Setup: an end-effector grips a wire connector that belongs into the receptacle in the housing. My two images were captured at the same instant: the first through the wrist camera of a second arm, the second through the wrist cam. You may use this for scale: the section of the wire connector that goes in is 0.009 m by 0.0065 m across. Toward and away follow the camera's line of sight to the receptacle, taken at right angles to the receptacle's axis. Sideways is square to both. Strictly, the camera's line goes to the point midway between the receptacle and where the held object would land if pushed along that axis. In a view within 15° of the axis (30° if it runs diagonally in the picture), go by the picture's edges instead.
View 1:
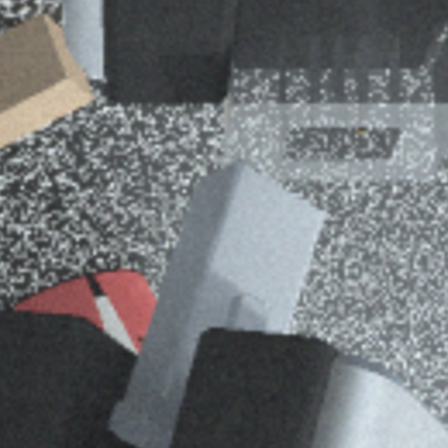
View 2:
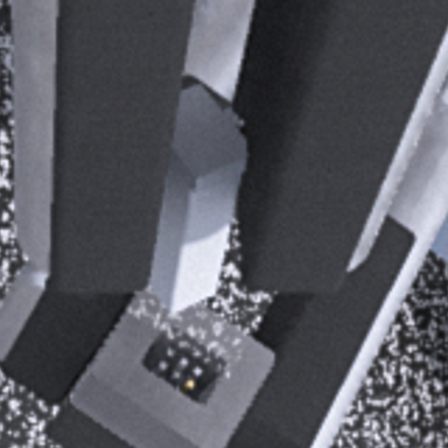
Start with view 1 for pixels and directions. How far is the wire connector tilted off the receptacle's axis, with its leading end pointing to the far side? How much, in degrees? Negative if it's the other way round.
+7

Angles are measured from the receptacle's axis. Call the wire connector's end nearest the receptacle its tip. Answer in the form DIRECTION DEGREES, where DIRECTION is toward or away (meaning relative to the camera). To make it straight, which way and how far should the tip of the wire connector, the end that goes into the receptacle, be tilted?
toward 7

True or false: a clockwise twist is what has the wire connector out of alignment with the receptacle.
True

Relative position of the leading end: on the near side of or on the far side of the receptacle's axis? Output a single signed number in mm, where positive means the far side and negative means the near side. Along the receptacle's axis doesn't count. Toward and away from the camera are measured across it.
-5.6

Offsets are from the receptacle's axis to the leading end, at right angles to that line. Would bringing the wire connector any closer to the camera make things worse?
Yes

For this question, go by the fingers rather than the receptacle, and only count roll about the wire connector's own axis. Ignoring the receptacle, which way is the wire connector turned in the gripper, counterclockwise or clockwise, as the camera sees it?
It's turned counterclockwise in the gripper.

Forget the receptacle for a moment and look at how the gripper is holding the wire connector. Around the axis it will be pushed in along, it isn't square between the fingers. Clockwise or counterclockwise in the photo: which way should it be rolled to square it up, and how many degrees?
clockwise, 29 degrees

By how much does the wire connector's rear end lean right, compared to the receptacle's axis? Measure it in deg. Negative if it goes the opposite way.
-17
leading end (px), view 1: (261, 194)
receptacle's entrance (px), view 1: (339, 144)
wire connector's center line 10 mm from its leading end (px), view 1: (225, 305)
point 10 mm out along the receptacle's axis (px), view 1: (342, 258)
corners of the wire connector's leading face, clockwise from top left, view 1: (195, 177), (241, 156), (328, 212), (280, 229)
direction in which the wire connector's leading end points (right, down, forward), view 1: [0.30, -0.92, 0.24]
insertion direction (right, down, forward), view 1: [0.00, -0.99, 0.16]
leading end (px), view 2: (173, 277)
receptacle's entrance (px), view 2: (184, 363)
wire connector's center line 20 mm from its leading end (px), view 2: (195, 149)
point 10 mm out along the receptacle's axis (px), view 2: (215, 330)
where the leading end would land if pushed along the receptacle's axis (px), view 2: (155, 300)
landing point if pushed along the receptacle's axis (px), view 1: (260, 120)

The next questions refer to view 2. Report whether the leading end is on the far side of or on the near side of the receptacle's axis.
far side

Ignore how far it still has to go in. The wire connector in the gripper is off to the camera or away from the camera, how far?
Away from the camera, 3.9 mm.
